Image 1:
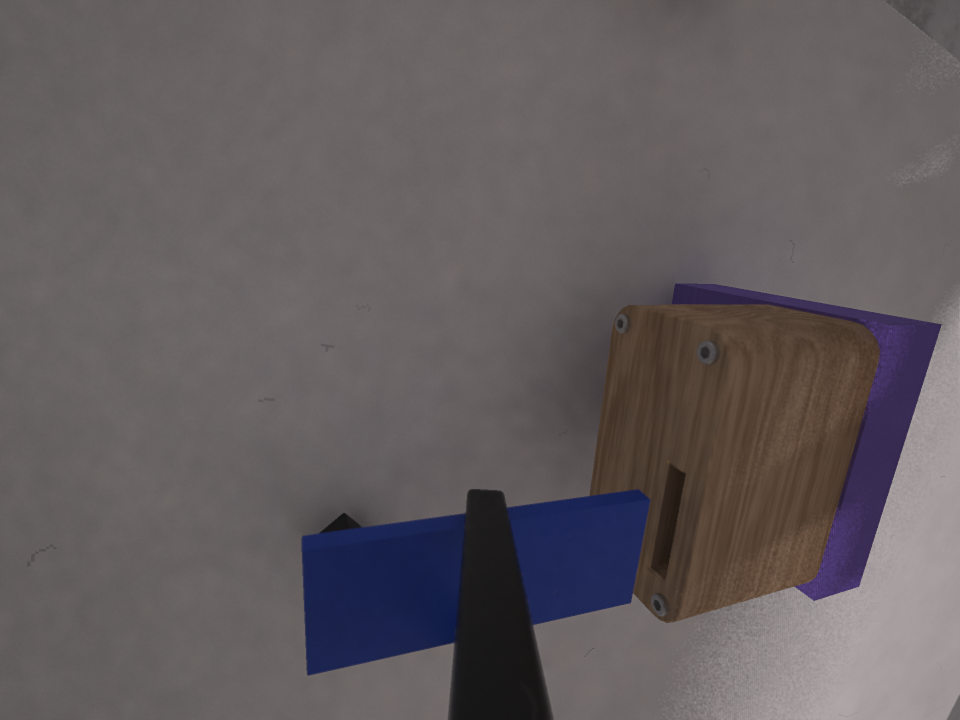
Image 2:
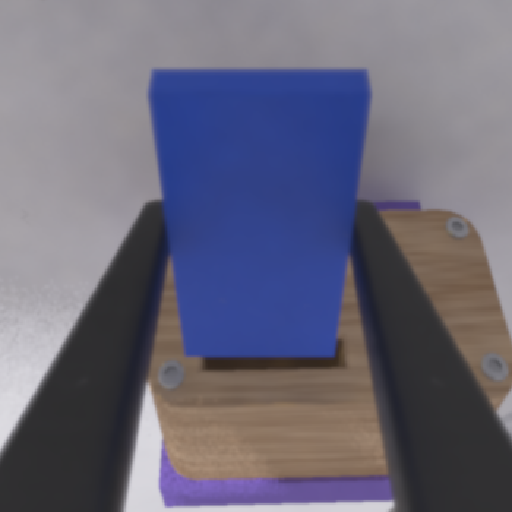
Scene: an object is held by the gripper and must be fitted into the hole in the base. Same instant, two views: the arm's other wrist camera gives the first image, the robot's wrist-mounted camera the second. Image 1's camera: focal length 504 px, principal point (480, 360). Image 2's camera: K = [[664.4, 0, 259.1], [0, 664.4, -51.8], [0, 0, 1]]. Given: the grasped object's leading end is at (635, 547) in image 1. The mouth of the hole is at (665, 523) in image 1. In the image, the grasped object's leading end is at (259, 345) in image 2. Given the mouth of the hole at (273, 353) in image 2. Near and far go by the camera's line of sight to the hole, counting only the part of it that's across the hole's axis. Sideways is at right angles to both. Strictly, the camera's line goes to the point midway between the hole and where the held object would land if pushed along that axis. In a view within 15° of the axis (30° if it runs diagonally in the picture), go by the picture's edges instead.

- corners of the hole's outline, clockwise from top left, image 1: (667, 463), (683, 474), (663, 581), (648, 567)
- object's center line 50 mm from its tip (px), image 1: (427, 585)
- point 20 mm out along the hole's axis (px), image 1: (596, 537)
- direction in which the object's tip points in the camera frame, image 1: [0.94, -0.03, 0.33]
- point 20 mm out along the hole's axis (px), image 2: (275, 309)
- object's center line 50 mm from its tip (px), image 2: (259, 189)
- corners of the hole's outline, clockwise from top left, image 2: (202, 340), (343, 337), (346, 366), (201, 369)
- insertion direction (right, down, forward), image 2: [0.00, 0.79, 0.62]
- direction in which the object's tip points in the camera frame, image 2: [0.00, 0.81, 0.58]
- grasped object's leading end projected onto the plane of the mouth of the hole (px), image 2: (259, 366)
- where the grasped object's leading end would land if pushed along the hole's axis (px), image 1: (669, 539)

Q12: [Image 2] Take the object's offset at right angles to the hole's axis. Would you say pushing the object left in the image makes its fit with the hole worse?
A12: Yes

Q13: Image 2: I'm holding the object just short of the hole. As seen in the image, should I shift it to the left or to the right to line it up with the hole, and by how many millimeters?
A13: To the right, 2.8 mm

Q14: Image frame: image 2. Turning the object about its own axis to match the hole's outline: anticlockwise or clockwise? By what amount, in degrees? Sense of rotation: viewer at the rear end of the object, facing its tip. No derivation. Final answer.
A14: anticlockwise, 1°

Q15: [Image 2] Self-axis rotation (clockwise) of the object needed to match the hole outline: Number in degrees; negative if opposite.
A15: -1

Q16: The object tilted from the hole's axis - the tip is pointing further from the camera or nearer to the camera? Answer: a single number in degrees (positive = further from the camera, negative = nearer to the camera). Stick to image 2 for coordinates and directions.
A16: -3

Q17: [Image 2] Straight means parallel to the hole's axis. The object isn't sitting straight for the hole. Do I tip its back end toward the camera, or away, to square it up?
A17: Toward

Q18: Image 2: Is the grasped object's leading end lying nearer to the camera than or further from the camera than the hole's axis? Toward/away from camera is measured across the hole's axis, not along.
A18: nearer
